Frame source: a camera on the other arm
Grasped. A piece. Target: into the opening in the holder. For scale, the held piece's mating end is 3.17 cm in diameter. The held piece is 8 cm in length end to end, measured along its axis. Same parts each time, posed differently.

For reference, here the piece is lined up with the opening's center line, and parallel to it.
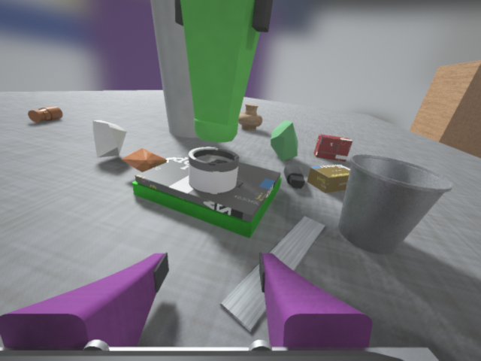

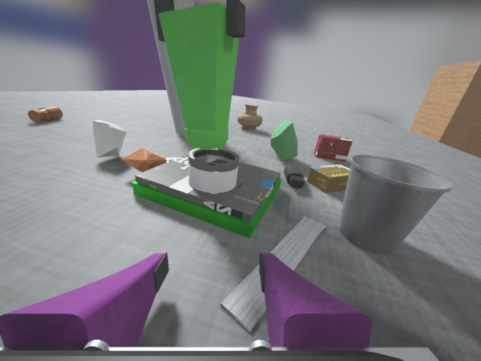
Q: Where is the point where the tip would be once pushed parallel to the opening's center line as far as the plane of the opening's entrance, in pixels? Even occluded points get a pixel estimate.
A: [207, 153]

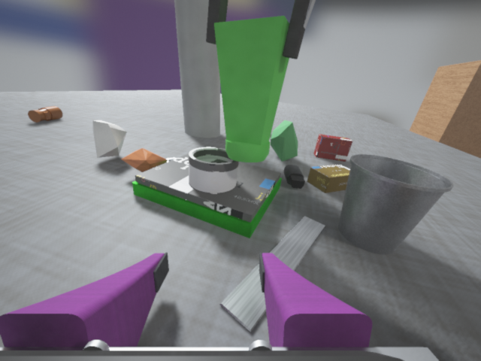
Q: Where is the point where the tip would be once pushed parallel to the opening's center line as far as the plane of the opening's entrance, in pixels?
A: [246, 162]

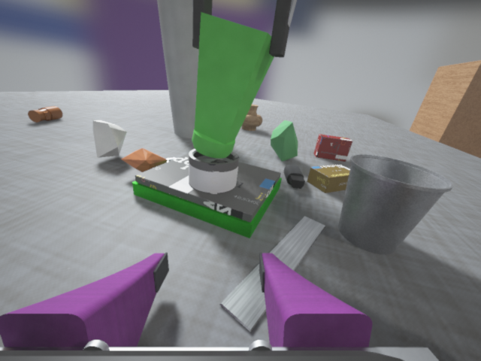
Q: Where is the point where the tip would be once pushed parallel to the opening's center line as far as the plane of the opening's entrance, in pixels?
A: [211, 154]

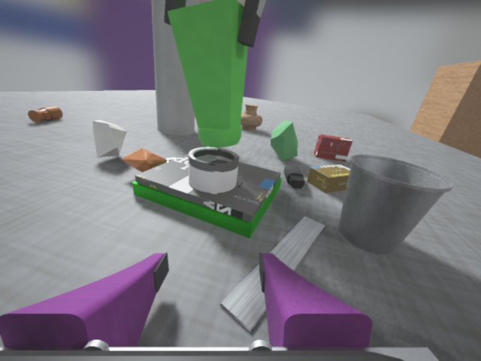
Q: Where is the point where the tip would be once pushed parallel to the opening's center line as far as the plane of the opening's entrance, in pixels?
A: [219, 155]

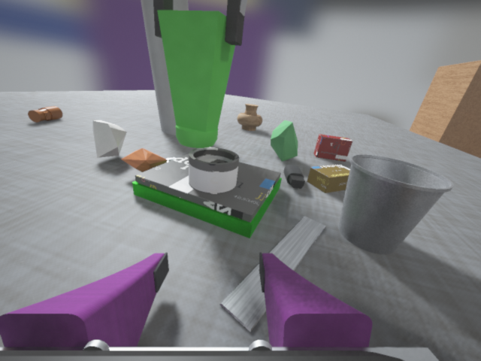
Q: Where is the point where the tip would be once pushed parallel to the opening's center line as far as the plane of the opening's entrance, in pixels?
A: [196, 150]

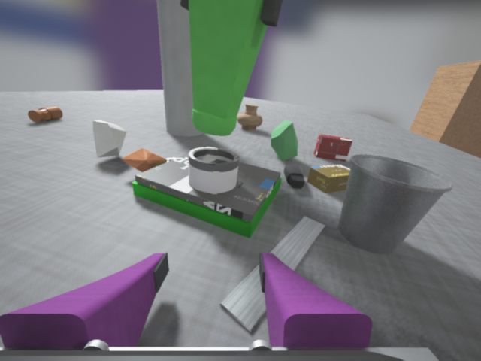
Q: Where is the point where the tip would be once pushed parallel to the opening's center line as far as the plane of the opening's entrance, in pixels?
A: [211, 154]

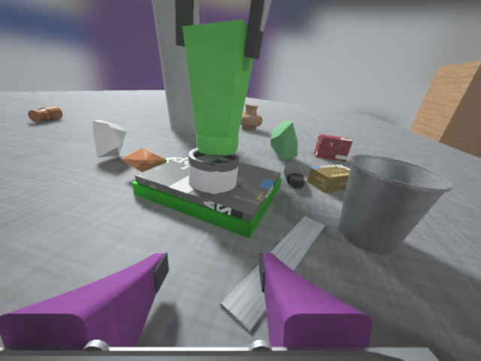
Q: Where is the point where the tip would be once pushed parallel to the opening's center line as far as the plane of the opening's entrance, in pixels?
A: [216, 155]
